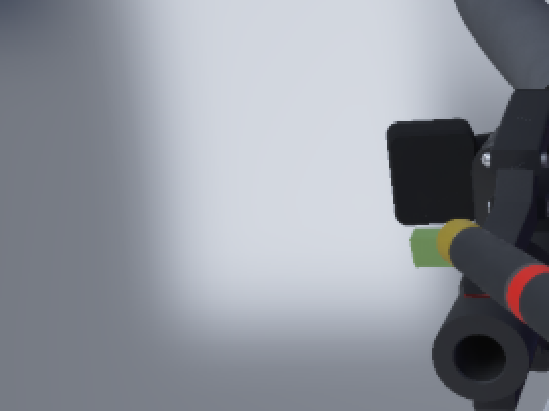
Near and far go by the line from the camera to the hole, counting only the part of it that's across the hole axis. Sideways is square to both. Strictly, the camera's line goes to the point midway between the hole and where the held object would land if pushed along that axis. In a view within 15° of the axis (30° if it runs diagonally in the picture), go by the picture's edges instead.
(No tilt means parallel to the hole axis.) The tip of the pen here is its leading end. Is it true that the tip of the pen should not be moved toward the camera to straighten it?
No

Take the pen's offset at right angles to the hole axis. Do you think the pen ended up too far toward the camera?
Yes

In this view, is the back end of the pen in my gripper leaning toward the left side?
No

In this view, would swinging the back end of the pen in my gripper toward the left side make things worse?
No

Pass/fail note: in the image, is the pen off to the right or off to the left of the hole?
Off to the left

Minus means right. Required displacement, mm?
-17.0 mm

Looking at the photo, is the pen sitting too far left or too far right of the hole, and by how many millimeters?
Too far left, 17.0 mm
